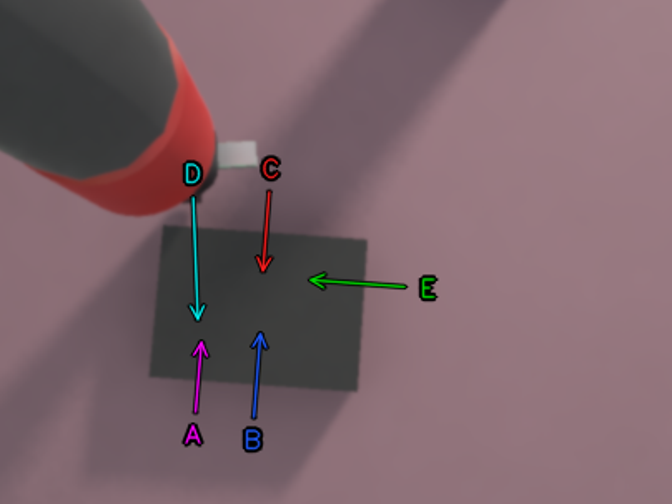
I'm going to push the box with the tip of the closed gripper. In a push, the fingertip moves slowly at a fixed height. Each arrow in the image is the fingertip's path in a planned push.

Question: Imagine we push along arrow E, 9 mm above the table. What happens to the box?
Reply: It slides, and turns counterclockwise by about 10° (seen from above).
